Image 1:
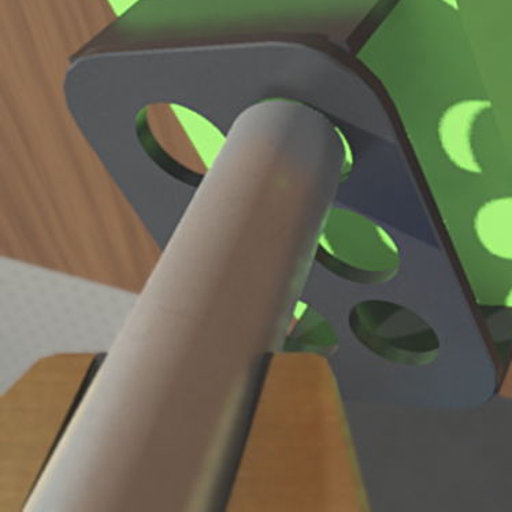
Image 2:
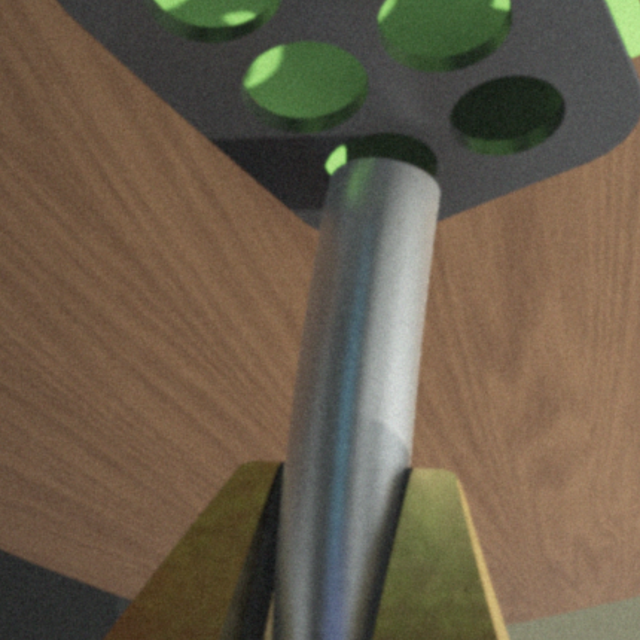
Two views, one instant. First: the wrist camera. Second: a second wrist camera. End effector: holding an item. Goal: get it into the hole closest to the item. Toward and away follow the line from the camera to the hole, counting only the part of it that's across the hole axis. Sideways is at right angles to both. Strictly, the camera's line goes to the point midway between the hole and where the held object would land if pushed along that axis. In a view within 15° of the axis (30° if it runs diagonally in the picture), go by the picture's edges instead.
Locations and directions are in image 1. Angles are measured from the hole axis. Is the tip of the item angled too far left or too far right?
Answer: Too far left
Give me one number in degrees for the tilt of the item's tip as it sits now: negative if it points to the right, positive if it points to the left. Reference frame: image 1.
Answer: +9°
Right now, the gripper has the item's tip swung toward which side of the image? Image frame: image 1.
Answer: Left
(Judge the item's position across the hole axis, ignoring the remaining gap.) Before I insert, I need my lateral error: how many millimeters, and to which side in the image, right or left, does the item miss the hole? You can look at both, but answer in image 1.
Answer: 1 mm, left
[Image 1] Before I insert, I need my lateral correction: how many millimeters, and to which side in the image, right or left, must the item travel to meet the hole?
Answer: 1 mm, right
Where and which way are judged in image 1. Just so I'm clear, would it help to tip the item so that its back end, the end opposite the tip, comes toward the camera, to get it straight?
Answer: No
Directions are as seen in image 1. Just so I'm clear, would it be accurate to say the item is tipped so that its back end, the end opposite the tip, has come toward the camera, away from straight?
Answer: Yes
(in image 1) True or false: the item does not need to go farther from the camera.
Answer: False
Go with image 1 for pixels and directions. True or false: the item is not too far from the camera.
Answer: True
